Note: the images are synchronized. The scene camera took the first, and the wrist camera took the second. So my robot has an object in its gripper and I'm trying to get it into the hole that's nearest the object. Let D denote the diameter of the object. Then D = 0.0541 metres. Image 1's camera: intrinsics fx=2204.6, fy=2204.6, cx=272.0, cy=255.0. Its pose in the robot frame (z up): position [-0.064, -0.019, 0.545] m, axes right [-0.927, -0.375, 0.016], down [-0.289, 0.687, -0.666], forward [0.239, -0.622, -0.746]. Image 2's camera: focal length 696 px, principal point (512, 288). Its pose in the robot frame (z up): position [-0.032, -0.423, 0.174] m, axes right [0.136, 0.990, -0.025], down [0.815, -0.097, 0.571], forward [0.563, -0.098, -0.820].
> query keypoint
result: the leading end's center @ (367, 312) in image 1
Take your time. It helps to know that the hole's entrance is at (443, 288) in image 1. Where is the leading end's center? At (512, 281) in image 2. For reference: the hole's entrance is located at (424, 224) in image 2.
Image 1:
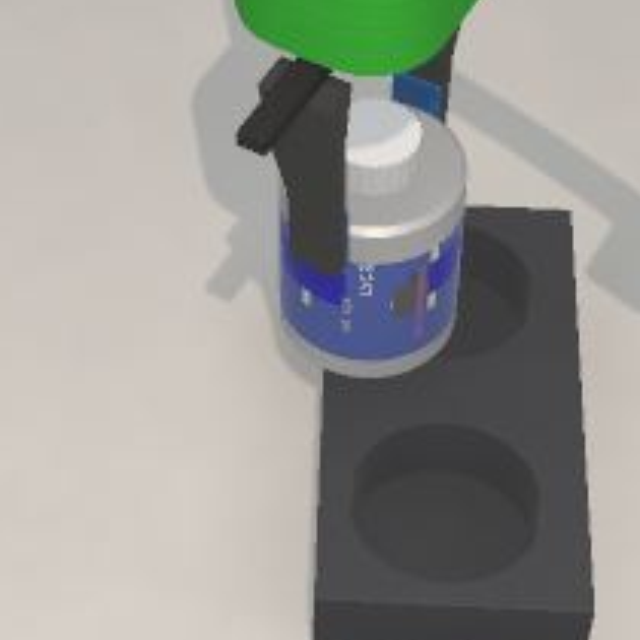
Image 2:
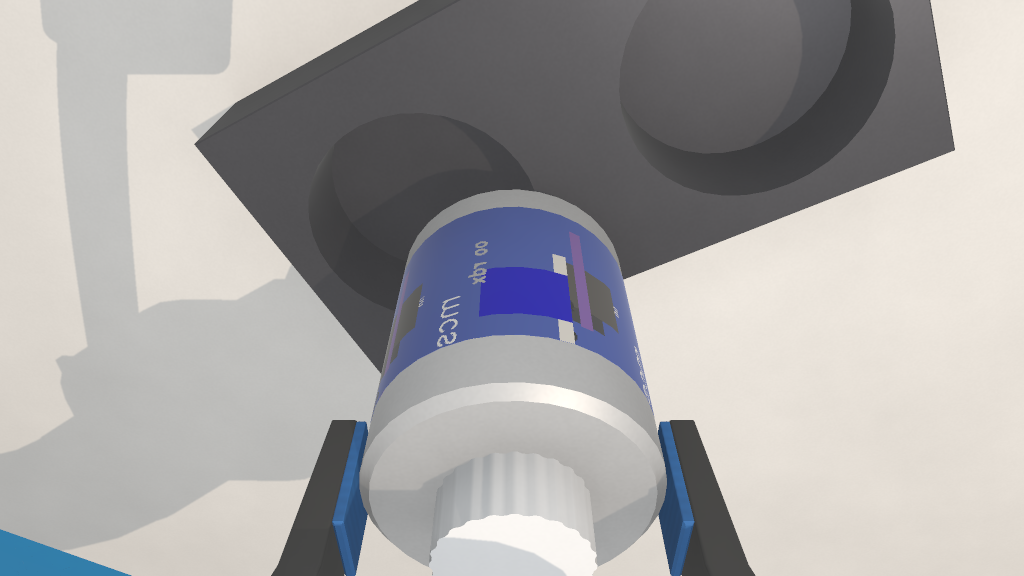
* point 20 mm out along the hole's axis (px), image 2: (413, 270)
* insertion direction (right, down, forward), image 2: [0.03, -0.57, 0.82]
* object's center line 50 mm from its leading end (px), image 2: (512, 428)
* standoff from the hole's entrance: 0.9 mm
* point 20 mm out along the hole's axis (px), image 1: (448, 245)
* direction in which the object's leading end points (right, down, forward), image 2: [0.00, -0.58, 0.81]
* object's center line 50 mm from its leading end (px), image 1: (371, 203)
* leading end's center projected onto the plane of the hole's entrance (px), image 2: (512, 279)

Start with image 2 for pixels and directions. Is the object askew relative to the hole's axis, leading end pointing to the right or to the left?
left

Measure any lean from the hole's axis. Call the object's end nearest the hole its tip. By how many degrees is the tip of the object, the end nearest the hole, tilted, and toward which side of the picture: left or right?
2° to the left

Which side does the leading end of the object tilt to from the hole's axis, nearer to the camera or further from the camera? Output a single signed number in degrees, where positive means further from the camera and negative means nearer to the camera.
-1

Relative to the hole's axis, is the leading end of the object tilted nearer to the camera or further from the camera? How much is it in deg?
nearer, 1 degree
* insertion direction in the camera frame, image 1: [-0.02, 0.67, 0.75]

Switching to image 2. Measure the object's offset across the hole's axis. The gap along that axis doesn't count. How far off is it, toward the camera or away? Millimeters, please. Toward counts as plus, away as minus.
-12.2 mm
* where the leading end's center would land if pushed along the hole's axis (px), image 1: (367, 314)

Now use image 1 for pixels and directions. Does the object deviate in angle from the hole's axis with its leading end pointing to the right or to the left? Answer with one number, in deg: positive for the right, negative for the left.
1
